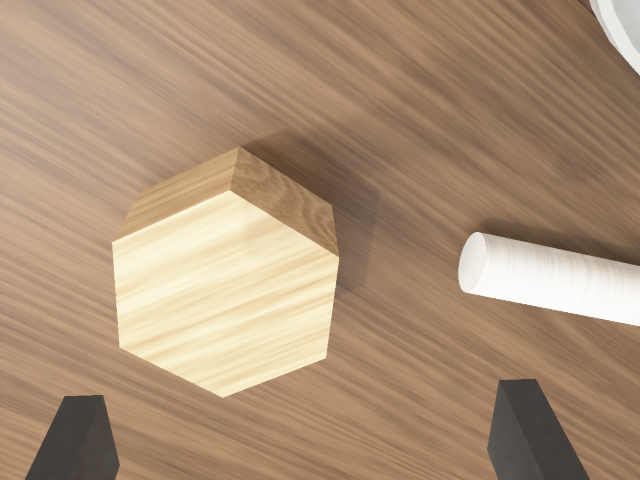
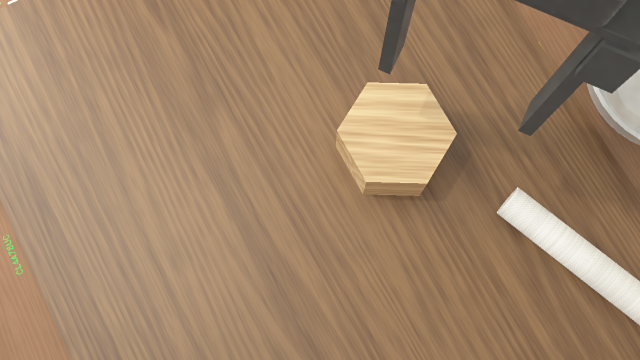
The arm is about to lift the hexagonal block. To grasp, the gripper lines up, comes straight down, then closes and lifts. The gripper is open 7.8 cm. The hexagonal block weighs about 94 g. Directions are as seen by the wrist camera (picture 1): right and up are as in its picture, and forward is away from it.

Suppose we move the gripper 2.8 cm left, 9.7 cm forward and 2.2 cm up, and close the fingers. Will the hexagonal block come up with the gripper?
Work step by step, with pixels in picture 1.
Open fingertips: [127, 286] and [340, 279]
Their height above the table: 1.1 cm
Way in: clear.
The fingers overlap it by 2.8 cm from their tips.
Width at the pads: 7.0 cm
Once gripped, the pads press on it head-on.
Weight: about 94 g
Center of mass: [231, 272], 1.0 cm horizontally from the middle of where it's gripped
The pads can hold that.
Answer: Yes.

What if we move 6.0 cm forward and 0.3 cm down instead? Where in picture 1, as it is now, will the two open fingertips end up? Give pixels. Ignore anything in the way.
[181, 377] and [436, 368]
